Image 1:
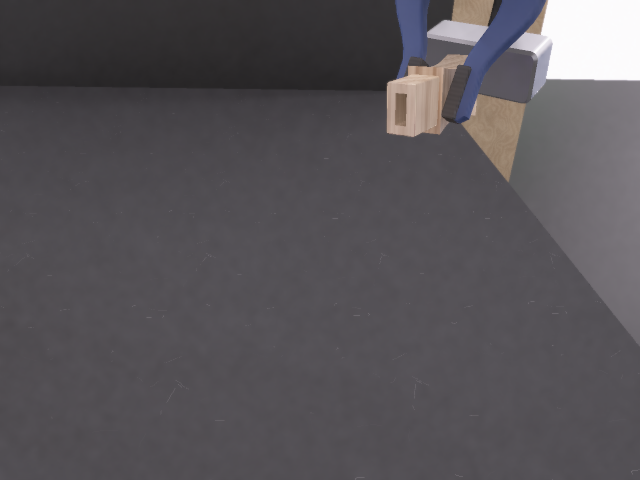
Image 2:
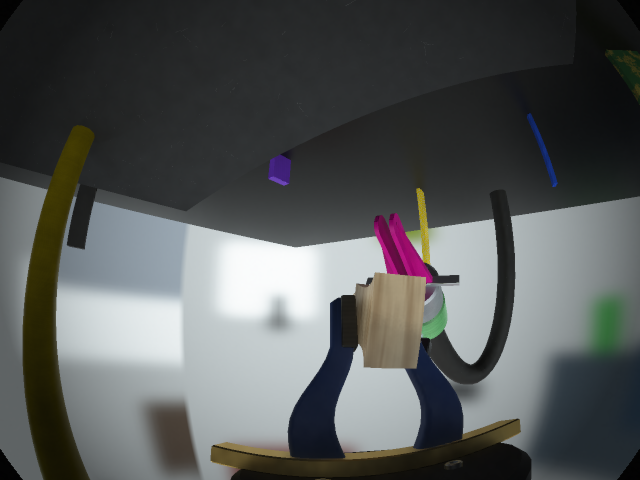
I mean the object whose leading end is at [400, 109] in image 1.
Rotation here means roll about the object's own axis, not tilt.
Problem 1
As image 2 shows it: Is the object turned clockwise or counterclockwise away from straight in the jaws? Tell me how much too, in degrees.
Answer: 6° clockwise
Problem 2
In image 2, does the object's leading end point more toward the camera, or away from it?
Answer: away
